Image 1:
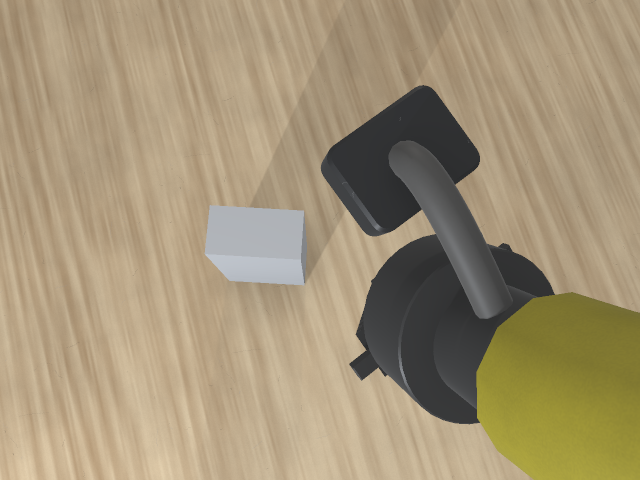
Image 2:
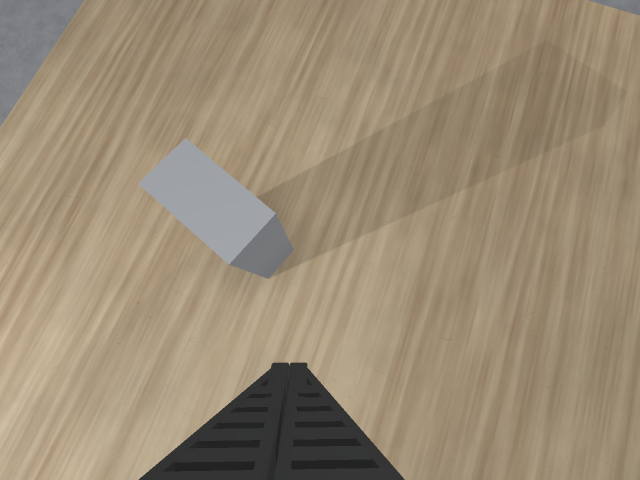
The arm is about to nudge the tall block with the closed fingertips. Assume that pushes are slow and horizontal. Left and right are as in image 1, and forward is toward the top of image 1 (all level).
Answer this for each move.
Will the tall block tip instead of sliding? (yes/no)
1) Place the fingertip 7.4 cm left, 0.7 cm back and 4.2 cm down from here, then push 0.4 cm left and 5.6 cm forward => yes
